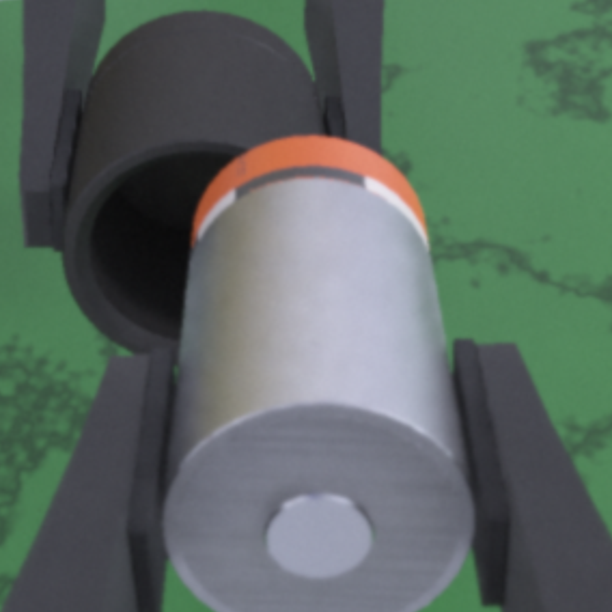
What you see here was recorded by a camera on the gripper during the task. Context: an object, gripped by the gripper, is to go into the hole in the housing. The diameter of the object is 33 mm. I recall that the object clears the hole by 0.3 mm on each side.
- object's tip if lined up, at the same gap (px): (201, 292)

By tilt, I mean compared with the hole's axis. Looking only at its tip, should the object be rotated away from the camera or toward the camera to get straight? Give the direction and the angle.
Toward the camera, 3°

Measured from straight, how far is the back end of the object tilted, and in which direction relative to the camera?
3°, toward the camera

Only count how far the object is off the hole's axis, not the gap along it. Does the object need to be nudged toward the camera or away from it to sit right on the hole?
Away from it
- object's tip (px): (309, 240)

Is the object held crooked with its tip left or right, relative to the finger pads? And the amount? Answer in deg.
0°
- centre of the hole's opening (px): (201, 261)
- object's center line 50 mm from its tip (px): (316, 463)

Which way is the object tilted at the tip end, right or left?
Right

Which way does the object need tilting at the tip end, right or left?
Left
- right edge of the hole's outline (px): (314, 257)
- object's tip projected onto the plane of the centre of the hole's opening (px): (306, 211)
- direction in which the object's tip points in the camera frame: [-0.02, -0.55, 0.84]
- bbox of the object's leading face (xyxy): [194, 135, 425, 337]
